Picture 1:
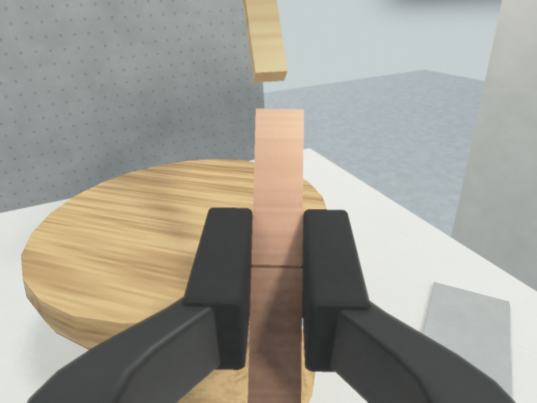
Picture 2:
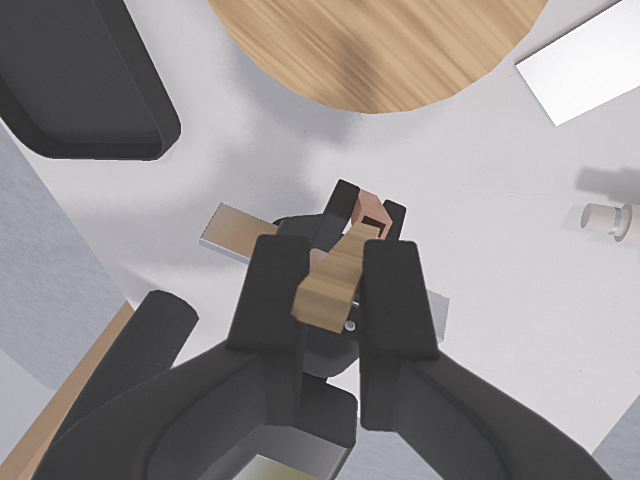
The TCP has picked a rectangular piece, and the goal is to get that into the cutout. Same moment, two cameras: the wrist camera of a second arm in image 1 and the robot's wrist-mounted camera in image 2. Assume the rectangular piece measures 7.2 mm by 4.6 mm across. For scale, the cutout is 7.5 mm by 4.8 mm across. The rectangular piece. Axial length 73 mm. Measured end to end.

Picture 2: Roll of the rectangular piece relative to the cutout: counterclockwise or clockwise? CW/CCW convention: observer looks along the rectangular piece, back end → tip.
Counterclockwise
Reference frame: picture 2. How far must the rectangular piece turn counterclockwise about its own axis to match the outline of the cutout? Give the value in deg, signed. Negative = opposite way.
-9
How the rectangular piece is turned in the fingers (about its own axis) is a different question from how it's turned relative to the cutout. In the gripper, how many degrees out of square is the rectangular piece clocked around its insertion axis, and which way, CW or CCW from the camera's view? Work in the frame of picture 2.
12° CW
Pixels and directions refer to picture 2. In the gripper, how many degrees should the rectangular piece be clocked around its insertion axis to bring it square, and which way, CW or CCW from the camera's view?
12° CCW
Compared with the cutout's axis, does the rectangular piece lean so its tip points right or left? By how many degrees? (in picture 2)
Right, 8°
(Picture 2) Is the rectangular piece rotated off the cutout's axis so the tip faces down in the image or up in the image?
Down
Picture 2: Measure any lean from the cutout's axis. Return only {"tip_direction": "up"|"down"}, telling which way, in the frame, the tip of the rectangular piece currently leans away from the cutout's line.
{"tip_direction": "down"}
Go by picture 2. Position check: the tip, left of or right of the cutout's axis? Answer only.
Left
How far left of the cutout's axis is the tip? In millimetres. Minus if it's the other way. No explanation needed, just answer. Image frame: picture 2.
2.4
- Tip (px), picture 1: [270, 76]
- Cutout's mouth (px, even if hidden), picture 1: [279, 115]
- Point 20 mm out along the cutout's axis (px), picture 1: [281, 34]
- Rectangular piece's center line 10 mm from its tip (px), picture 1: [264, 36]
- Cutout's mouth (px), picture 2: [372, 226]
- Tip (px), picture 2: [365, 232]
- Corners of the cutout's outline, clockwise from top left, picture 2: [364, 215], [386, 224], [379, 238], [358, 228]
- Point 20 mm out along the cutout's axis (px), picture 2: [377, 241]
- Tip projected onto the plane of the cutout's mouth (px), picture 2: [364, 226]
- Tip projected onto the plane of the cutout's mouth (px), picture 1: [269, 114]
